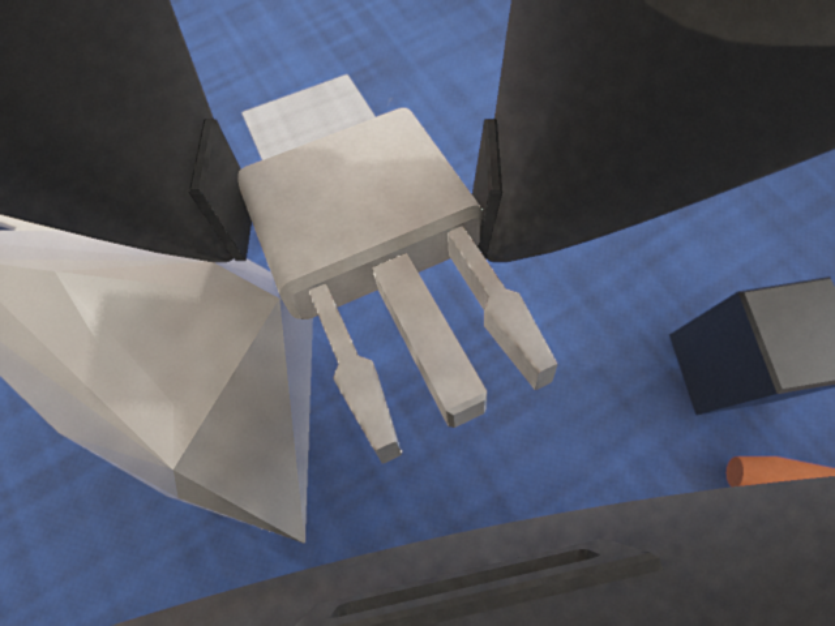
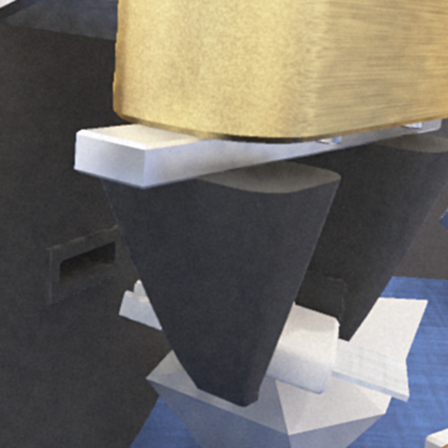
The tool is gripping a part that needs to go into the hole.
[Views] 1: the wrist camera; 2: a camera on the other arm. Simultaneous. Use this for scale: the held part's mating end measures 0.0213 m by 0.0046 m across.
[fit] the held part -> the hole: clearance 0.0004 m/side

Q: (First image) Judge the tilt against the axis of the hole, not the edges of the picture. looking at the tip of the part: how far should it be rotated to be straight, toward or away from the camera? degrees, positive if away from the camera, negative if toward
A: +13°
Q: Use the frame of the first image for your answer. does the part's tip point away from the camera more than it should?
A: no
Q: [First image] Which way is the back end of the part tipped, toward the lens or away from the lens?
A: Away from the lens
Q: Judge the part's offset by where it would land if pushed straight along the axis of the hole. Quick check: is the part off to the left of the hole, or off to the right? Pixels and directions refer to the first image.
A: It's off to the right.
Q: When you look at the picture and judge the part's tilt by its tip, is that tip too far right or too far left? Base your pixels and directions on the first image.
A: The tip is too far right.
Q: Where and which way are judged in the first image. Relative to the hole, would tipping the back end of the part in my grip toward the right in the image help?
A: Yes
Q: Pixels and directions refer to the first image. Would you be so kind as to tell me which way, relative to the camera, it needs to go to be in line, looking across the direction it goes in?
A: Toward the camera
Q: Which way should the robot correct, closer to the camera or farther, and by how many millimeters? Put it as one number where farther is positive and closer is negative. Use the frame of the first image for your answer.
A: -3.0 mm
